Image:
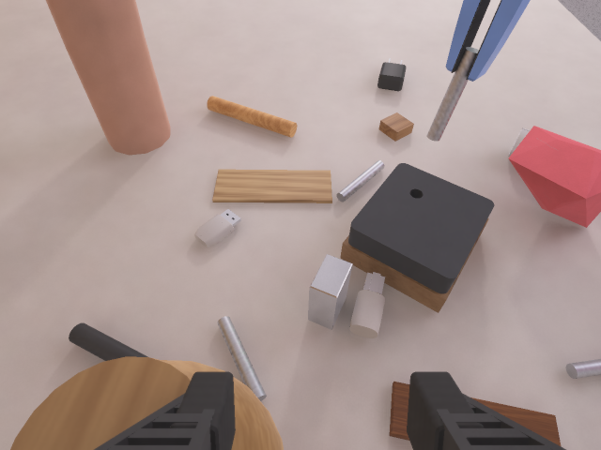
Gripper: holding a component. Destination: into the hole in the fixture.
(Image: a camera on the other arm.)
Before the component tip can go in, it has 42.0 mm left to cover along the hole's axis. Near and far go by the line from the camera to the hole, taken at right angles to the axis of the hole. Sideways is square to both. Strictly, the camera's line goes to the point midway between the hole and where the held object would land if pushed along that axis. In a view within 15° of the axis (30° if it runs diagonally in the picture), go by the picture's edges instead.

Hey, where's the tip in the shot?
(433, 137)

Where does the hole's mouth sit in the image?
(416, 193)

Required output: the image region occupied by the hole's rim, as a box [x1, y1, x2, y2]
[409, 189, 423, 198]

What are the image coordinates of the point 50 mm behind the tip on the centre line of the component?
(471, 54)

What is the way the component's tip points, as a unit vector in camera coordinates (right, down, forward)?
[-0.16, 0.71, 0.69]

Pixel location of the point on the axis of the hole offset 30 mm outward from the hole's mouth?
(427, 160)

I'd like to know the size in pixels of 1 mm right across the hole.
1.5

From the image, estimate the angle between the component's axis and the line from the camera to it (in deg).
63.8°

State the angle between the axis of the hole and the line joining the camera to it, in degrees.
46.3°

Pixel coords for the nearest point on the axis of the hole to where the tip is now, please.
(433, 144)

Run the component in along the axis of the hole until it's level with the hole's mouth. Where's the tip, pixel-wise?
(417, 186)

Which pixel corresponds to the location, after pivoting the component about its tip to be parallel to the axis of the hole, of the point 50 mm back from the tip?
(459, 58)

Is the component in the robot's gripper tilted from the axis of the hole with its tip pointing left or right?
left

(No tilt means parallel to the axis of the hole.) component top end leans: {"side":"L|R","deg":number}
{"side":"R","deg":5.7}

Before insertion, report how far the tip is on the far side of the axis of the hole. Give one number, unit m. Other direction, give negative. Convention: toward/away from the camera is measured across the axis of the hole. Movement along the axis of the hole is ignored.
+0.0070

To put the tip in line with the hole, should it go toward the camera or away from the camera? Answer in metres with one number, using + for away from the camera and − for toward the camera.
-0.0070

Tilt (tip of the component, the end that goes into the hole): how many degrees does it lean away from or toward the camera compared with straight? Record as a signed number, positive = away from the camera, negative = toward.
-9.5°

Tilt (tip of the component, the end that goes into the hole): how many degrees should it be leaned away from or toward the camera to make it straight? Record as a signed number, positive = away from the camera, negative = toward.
9.5°
